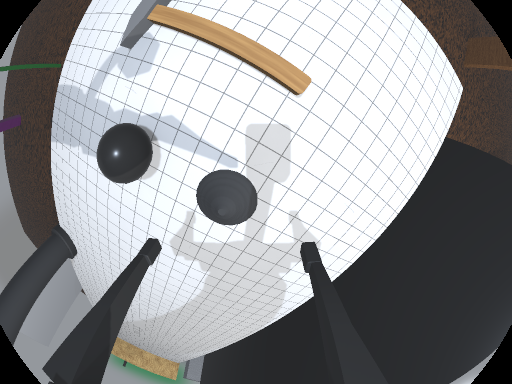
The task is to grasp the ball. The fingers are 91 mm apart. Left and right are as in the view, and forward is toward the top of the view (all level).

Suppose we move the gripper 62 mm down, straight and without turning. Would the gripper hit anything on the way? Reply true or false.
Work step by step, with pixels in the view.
Path of the gripper's tip: (225, 248) to (236, 200)
Height above the table: 86 mm to 24 mm
Nothing is in the way.
Answer: false

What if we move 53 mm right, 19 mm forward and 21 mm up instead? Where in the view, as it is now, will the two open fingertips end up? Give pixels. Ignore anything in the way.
(231, 251) and (399, 238)

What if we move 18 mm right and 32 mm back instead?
(195, 277) and (317, 277)

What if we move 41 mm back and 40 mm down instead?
(190, 249) and (286, 251)

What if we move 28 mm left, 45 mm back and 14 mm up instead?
(143, 290) and (253, 305)

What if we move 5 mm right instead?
(167, 244) and (309, 247)

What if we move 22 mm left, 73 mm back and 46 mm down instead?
(180, 263) and (261, 268)

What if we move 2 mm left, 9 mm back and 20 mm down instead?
(171, 235) and (290, 238)

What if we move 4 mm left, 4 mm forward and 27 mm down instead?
(169, 216) and (288, 217)
